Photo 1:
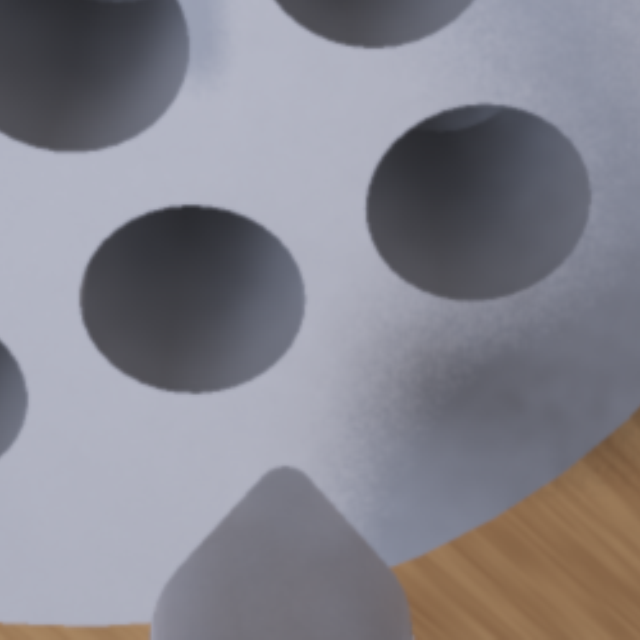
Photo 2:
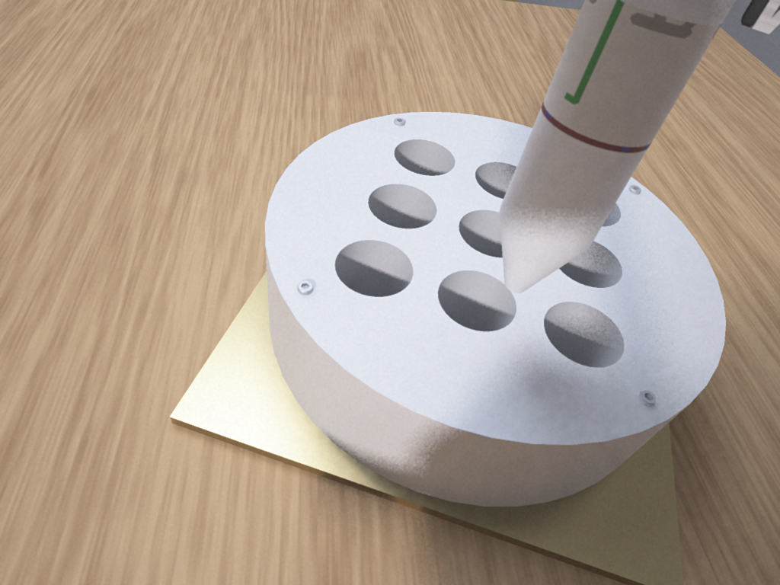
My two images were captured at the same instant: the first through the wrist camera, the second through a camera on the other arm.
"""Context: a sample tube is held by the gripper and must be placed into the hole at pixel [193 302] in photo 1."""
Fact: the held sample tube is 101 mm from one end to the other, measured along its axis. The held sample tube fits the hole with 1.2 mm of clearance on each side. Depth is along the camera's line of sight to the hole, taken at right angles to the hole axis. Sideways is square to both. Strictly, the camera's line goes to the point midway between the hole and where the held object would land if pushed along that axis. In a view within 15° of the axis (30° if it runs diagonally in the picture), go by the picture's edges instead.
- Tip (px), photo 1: (284, 490)
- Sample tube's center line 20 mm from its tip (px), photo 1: (282, 616)
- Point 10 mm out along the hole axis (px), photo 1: (188, 352)
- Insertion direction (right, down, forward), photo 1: [-0.08, -0.40, 0.91]
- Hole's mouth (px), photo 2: (477, 299)
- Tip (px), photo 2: (514, 285)
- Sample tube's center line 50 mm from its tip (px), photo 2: (595, 122)
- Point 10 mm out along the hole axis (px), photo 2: (485, 279)
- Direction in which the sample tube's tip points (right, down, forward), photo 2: [-0.19, 0.71, 0.68]
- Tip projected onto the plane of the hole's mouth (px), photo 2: (491, 333)
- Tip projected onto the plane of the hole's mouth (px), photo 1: (285, 363)
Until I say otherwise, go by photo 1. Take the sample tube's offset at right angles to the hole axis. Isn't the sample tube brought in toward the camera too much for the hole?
No
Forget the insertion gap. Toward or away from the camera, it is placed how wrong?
Too far away from the camera
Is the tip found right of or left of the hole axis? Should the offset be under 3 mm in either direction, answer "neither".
Right
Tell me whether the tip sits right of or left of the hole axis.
Right
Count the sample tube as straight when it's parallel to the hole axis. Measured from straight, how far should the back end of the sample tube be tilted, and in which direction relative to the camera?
5°, away from the camera
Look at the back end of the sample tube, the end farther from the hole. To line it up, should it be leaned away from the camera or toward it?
Away
